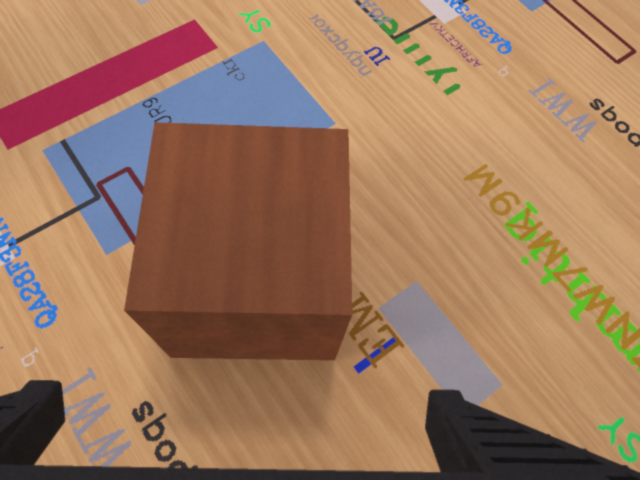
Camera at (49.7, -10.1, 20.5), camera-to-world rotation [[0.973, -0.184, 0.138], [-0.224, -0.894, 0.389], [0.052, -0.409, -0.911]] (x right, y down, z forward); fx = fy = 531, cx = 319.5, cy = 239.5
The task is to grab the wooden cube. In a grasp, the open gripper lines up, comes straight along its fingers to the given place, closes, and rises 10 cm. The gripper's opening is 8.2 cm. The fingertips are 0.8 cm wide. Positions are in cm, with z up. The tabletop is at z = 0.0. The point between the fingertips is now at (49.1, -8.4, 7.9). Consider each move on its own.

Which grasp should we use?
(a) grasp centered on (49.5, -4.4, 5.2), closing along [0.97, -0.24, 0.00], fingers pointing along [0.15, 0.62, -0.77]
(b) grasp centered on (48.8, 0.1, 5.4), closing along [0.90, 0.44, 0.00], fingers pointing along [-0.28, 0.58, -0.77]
(a)

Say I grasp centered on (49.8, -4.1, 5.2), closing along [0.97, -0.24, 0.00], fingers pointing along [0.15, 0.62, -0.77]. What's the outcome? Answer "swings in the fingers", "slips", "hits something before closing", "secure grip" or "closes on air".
secure grip

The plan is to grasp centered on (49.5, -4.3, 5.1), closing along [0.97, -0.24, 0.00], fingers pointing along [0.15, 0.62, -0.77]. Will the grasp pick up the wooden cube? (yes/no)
yes
